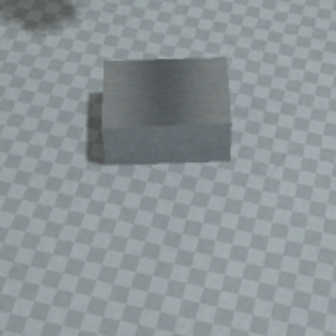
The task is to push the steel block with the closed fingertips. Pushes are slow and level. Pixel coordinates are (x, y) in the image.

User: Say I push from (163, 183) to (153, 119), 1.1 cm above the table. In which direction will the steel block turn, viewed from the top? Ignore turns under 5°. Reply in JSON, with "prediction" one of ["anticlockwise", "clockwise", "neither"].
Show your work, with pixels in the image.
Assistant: In the image, it goes mostly up.
The center of mass is at (166, 111). Projected to the push's height, it's at (167, 119).
The push's line passes left of the center of mass.
Pushing up, left of the center of mass, turns it clockwise.
Answer: {"prediction": "clockwise"}
